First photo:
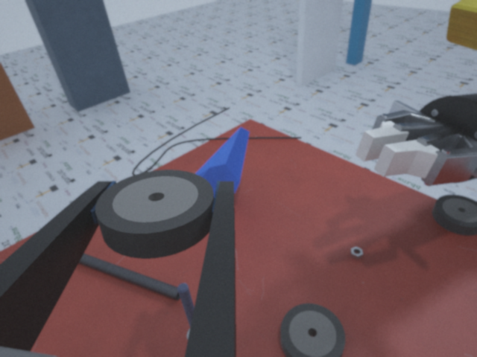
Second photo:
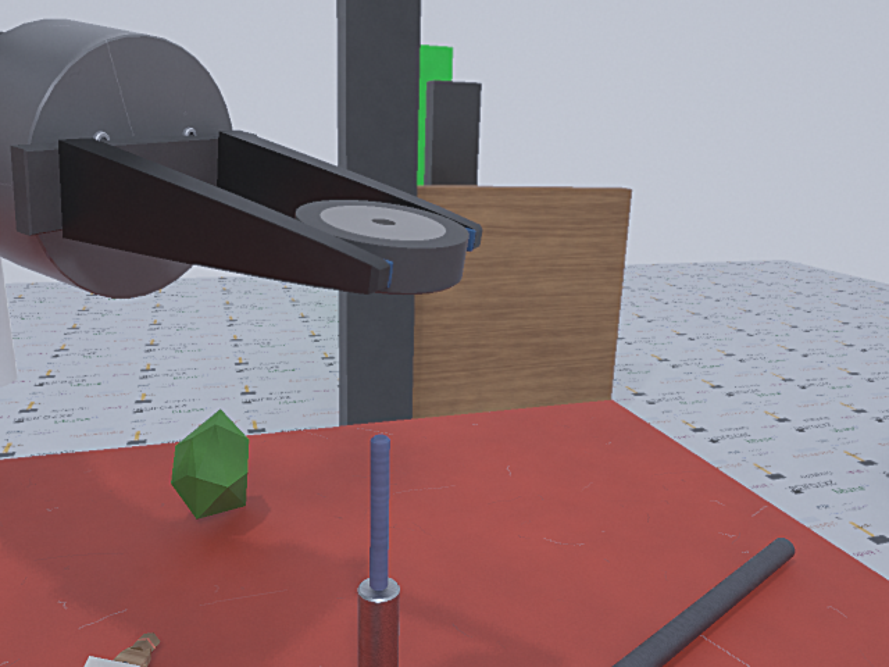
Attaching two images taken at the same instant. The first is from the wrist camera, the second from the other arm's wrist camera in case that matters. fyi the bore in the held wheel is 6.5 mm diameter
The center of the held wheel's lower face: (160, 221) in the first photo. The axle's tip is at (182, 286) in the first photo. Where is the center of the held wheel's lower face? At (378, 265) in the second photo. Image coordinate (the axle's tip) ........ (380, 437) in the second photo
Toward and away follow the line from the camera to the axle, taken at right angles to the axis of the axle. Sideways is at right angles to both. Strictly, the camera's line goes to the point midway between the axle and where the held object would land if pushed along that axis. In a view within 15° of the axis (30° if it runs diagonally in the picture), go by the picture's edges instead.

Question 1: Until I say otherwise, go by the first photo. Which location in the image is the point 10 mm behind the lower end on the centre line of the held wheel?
(157, 201)
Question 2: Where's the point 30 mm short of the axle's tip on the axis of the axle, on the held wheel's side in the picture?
(170, 249)
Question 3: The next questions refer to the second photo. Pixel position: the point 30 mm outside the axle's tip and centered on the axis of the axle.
(381, 337)
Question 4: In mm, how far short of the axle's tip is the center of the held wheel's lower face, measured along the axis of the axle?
50 mm
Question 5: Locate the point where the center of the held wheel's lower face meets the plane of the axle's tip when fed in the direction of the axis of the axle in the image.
(376, 436)
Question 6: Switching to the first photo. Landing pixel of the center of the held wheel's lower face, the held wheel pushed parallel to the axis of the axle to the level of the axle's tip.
(181, 288)
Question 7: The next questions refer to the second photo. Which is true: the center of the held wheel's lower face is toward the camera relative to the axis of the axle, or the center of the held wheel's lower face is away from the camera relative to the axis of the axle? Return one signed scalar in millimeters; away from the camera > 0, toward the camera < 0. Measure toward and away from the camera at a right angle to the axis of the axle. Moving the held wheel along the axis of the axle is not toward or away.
+1
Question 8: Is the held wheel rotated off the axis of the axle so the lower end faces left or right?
Left
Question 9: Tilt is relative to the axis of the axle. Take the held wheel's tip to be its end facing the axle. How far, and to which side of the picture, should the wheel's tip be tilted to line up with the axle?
6° to the right
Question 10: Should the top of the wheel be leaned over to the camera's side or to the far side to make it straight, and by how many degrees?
To the far side, 7 degrees.
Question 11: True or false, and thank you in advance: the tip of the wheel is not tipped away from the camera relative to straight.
False
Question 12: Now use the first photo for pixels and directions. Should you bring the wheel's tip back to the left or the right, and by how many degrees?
The right, 6°
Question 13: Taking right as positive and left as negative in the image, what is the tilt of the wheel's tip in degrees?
-6°
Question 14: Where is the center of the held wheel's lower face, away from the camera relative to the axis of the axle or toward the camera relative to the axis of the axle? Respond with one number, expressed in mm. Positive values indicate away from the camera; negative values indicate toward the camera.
-1
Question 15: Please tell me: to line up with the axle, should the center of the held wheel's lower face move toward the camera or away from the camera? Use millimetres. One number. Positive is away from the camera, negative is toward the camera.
+1
